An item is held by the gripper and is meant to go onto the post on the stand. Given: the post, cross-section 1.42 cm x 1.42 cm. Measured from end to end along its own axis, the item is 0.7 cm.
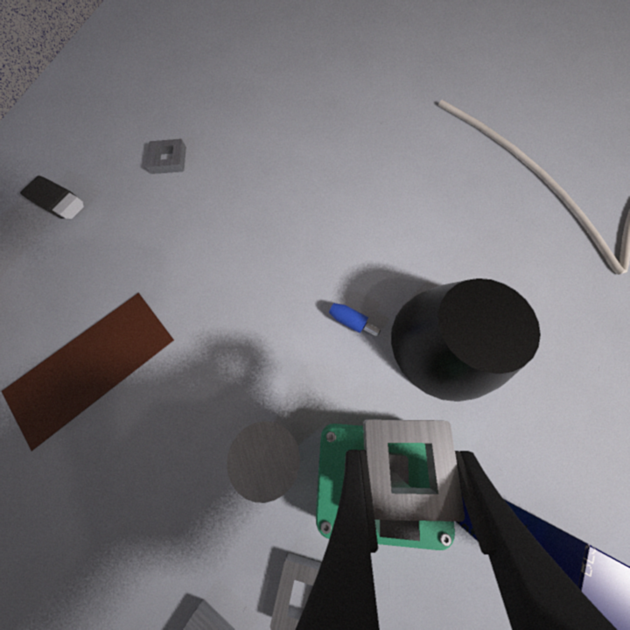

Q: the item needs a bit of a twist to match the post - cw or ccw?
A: cw

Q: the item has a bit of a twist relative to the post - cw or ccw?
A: ccw

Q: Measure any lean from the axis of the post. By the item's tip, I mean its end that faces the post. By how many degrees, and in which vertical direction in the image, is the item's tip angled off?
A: 2° down

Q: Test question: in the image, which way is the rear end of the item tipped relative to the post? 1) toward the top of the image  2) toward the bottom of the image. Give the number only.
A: 1

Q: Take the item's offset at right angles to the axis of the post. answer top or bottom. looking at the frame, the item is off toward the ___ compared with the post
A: top
